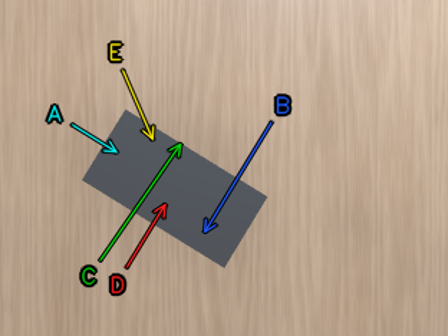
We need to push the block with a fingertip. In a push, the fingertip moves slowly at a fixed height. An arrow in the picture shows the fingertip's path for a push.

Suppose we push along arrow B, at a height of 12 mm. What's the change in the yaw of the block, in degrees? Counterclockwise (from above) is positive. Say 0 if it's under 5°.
-45
